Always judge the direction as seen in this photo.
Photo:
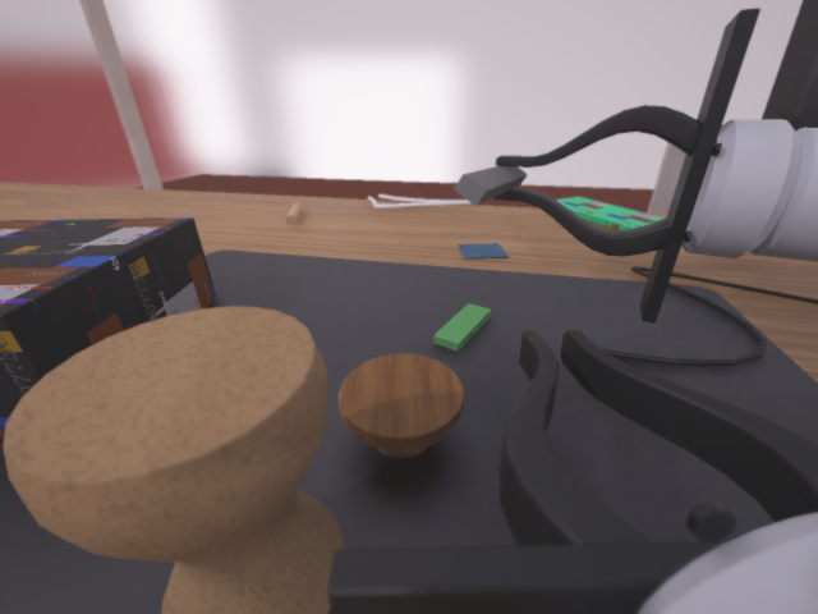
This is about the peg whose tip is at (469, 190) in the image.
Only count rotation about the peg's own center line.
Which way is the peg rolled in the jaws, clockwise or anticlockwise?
Clockwise

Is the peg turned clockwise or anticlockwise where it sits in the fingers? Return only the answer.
Clockwise
